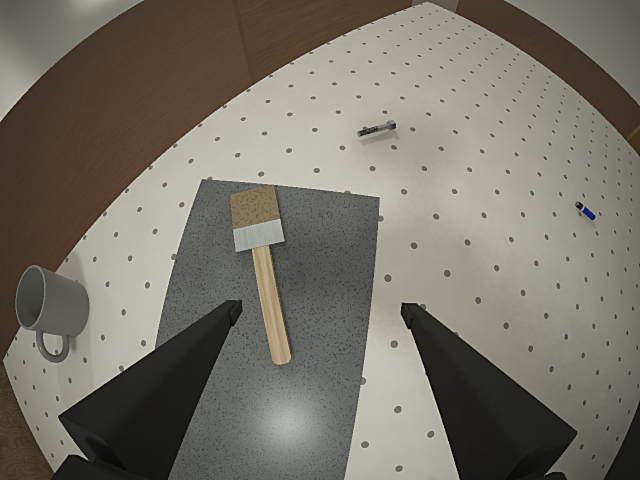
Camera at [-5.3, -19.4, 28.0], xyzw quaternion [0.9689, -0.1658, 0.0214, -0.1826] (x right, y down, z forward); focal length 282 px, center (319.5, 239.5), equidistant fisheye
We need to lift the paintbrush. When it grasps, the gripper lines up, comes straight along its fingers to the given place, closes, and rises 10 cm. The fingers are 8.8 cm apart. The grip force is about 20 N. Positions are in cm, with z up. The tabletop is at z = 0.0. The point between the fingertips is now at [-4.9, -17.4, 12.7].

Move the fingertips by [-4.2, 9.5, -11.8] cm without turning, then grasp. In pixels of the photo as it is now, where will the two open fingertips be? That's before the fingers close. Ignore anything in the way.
[216, 247] and [296, 249]

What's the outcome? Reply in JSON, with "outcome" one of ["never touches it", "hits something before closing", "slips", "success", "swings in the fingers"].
{"outcome": "success"}

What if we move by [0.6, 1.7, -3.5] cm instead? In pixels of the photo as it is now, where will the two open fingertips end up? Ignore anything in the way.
[257, 286] and [385, 288]

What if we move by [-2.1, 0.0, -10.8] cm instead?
[253, 328] and [349, 331]

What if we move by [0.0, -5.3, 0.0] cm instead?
[271, 396] and [433, 393]

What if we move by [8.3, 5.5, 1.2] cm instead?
[346, 169] and [476, 177]
